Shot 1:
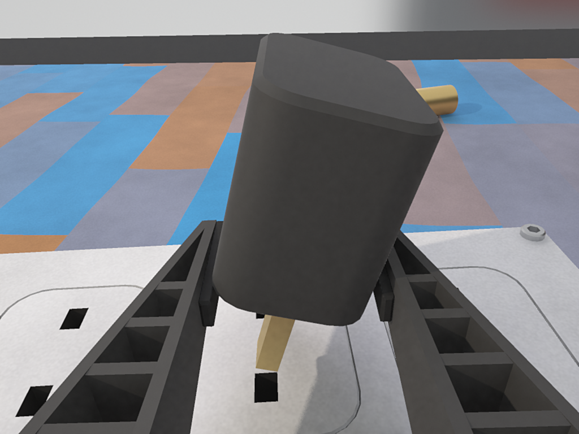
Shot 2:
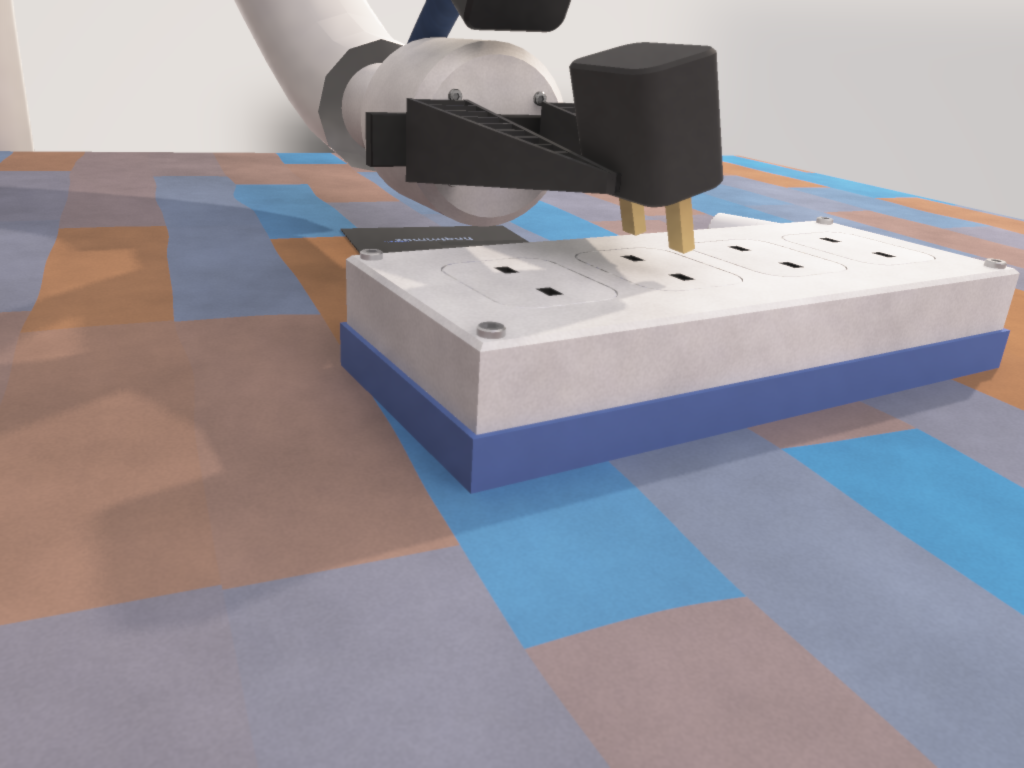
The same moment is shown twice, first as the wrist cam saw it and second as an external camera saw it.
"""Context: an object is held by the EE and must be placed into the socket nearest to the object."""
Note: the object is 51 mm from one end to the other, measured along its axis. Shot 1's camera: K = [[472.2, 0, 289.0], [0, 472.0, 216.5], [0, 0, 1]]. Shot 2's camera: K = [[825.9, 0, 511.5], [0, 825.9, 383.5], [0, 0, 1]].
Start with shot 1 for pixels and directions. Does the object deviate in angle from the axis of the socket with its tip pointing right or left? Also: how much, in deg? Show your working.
Tip at x=268, y=316
50 mm back along its center line: x=340, y=74
If it were straight, that would be at x=249, y=65
The difference has a component of 90.1 px right
At about 6.7 px/mm, that's 90.1 / 6.7 = 13.4 mm
Its upper end leans asin(13.4 / 50) = 16° that way, so its tip points left
Answer: Left, 16 degrees
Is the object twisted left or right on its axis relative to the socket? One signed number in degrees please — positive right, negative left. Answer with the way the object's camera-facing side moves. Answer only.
-2
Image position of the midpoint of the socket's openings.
x=265, y=343
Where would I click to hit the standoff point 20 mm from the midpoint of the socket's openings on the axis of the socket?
x=259, y=269
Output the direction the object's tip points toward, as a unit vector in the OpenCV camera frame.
[-0.24, 0.83, 0.51]
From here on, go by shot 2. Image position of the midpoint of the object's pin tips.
x=657, y=240
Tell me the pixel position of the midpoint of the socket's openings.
x=656, y=267
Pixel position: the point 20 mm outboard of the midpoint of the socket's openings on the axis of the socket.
x=665, y=197
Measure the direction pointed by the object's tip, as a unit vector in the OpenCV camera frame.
[0.18, 0.85, 0.49]
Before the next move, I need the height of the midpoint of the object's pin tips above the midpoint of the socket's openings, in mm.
7.8 mm
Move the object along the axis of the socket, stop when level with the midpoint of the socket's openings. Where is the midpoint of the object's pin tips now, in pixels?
x=654, y=267
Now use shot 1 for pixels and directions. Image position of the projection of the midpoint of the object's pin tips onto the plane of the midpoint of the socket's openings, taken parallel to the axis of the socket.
x=270, y=343
